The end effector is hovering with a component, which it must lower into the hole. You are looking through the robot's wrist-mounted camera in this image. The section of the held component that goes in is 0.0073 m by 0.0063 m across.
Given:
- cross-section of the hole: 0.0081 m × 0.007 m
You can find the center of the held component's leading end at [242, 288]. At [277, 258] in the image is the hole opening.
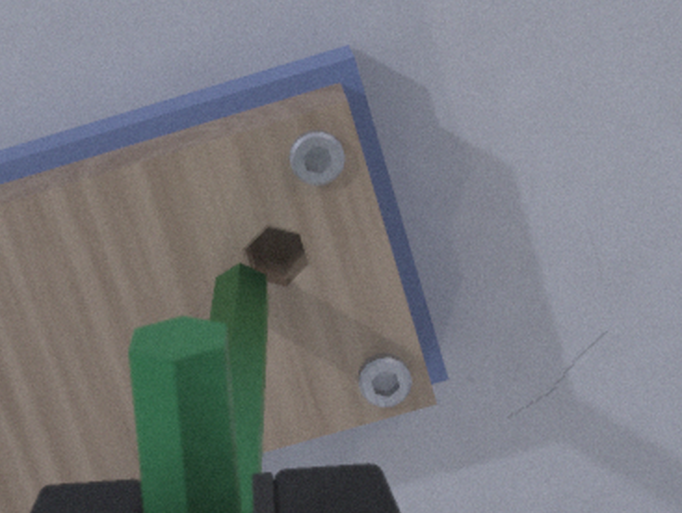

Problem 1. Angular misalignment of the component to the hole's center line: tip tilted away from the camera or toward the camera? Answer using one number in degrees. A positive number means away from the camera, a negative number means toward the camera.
-2
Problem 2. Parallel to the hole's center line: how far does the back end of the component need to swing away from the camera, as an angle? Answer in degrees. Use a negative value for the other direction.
-2
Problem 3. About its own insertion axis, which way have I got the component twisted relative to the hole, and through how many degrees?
Clockwise, through 13 degrees.
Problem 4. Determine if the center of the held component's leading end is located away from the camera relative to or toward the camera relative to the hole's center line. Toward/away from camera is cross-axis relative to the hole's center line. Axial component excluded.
Away
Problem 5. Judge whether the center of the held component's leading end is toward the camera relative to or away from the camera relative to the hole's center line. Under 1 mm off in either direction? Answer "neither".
Away
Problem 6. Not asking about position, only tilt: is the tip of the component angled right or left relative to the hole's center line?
Right
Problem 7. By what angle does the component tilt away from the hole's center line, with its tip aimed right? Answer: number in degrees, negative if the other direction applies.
2
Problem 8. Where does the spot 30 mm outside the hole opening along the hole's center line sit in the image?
[285, 353]
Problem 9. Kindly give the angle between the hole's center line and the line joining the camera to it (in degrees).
19°
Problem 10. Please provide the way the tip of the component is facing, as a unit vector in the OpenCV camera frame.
[0.05, -0.24, 0.97]
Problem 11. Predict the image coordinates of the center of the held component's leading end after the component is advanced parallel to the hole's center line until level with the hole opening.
[242, 283]
